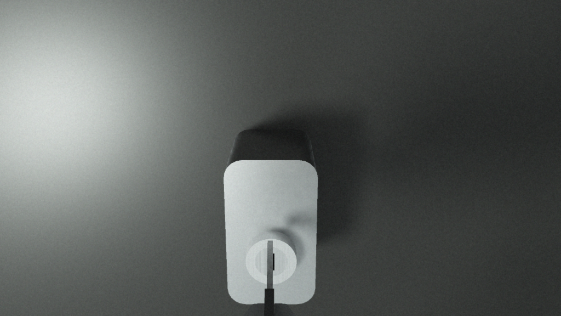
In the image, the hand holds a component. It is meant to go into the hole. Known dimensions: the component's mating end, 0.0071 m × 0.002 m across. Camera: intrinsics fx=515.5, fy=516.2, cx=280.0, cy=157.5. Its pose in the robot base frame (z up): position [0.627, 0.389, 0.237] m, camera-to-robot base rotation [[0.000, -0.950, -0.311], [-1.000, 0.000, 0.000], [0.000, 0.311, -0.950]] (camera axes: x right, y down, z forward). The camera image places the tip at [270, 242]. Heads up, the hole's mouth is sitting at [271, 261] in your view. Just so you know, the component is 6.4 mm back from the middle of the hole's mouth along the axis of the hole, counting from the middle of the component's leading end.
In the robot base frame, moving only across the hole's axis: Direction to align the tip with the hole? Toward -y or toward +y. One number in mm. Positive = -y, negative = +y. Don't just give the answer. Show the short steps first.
Move to the right ≈ 0.6 mm, along [-0.04, -1.00, 0.00]
Move away from the viewer ≈ 11.9 mm, along [-1.00, 0.04, 0.00]
y: 0.6 × -1.0 + 11.9 × 0.04 = -0.1 mm
=> +0.1
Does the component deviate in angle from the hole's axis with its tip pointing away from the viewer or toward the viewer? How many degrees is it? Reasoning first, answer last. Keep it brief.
If it were straight, the component would be seen about 27° from end-on
It's seen about 41° from end-on
Its rear end leans 41 - 27 = 14° away from the viewer, so its tip points toward the viewer
=> Toward, 14 deg
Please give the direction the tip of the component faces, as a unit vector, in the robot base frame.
[0.24, 0.01, -0.97]
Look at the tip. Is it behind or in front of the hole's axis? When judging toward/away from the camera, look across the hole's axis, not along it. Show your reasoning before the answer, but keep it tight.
Tip at [270, 242], hole at [271, 261]
Gap along the axis ≈ 6.4 mm
Pushed straight in, it lands at [270, 235]
Its miss has a component of 26.7 px toward the viewer
Scale that way ≈ 2.25 px/mm
Offset = 26.7 / 2.25 = 11.9 mm
=> In front
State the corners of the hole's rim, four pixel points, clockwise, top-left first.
[267, 253], [274, 253], [274, 270], [267, 270]
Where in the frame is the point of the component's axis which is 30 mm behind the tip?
[269, 302]
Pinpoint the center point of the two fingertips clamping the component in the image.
[269, 308]
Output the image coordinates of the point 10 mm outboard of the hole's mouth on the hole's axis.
[270, 275]
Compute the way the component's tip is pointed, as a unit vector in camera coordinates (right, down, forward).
[-0.01, -0.53, 0.85]
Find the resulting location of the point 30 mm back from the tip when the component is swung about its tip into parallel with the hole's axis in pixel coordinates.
[268, 285]
